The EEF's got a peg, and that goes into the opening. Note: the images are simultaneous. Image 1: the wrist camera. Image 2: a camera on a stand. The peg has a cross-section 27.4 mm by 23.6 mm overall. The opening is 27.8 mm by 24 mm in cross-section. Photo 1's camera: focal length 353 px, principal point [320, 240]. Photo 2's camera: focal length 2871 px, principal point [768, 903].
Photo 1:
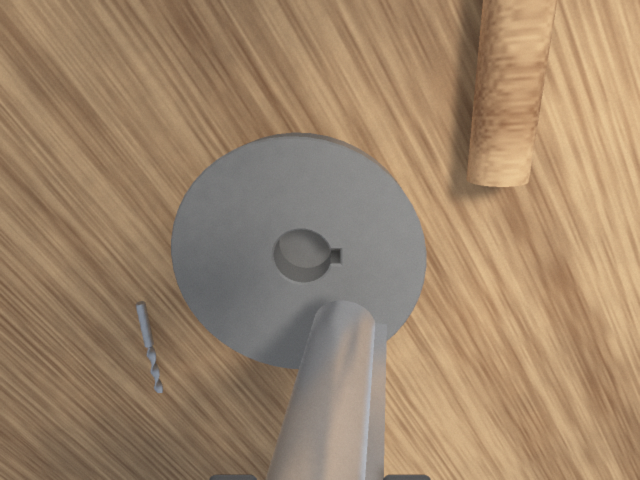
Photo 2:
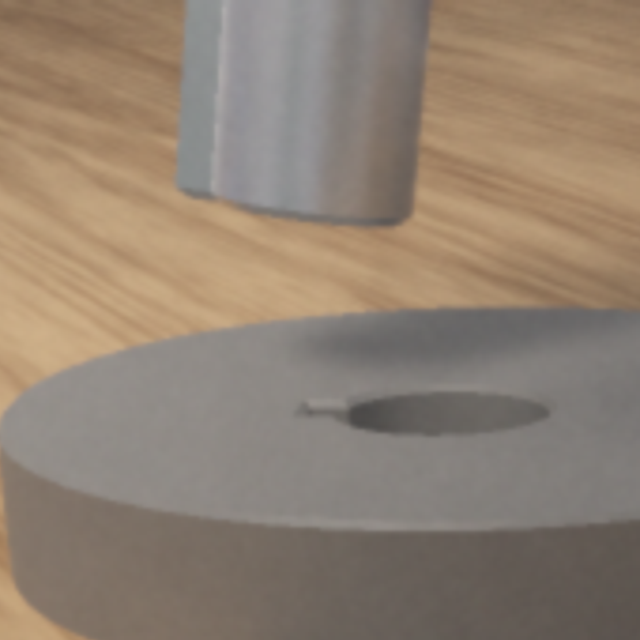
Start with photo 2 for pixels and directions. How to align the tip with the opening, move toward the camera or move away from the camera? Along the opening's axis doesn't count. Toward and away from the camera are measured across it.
toward
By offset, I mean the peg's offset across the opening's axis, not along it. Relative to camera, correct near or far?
Near
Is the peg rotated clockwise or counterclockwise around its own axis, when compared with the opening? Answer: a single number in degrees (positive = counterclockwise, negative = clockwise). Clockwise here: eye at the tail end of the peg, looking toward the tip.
-2
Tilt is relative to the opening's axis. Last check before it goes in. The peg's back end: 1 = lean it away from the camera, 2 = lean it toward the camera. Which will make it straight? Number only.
2
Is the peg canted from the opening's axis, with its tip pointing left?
yes
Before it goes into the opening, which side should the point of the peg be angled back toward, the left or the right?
It should be angled back toward the right.
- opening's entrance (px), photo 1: [302, 257]
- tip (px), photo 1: [344, 324]
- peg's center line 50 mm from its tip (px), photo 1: [321, 451]
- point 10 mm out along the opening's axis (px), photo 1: [299, 268]
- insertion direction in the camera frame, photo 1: [0.06, -0.37, 0.93]
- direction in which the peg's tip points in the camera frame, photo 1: [0.18, -0.45, 0.88]
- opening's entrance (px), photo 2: [444, 408]
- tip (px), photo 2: [312, 213]
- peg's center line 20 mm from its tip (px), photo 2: [325, 36]
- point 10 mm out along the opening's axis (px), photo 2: [440, 320]
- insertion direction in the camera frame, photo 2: [0.00, 0.92, 0.39]
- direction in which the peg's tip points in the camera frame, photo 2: [-0.13, 0.94, 0.31]
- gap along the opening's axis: 18.5 mm
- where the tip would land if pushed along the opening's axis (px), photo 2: [321, 369]
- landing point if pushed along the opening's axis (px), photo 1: [344, 298]
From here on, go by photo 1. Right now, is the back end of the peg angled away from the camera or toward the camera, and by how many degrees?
Away from the camera, 6 degrees
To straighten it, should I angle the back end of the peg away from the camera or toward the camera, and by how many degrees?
Toward the camera, 6 degrees
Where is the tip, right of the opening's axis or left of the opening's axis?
right
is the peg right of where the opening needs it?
yes
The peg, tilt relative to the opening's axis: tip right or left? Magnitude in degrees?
right, 6°
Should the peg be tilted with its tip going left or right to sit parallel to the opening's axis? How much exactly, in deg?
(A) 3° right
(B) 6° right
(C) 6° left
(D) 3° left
C
